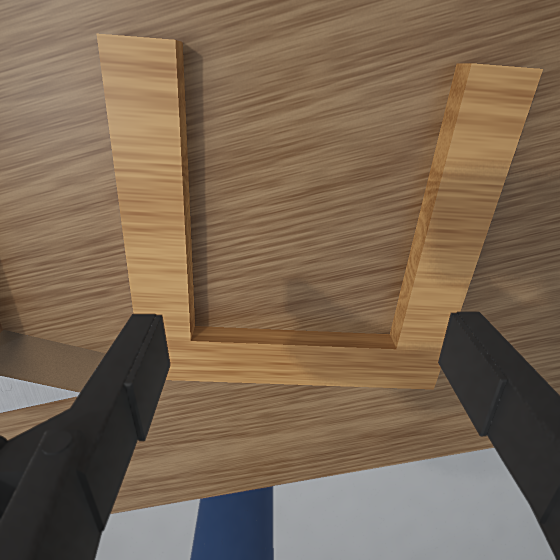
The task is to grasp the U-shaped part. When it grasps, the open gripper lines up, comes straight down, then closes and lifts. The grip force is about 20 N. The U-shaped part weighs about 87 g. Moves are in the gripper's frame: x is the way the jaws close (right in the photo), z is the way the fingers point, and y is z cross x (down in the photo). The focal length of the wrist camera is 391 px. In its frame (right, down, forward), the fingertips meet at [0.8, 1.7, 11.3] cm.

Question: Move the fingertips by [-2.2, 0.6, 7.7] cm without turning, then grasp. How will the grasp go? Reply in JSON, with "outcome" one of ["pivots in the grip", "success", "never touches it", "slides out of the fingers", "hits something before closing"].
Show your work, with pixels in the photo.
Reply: Open fingertips: [159, 249] and [330, 248]
Their height above the table: 0.4 cm
Way in: a finger hits the U-shaped part at [154, 275].
Answer: {"outcome": "hits something before closing"}

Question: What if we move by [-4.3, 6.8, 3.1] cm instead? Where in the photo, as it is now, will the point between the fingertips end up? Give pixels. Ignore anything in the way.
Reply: [196, 421]

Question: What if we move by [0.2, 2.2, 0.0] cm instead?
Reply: [311, 395]

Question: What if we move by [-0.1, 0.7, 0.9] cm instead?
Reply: [300, 339]
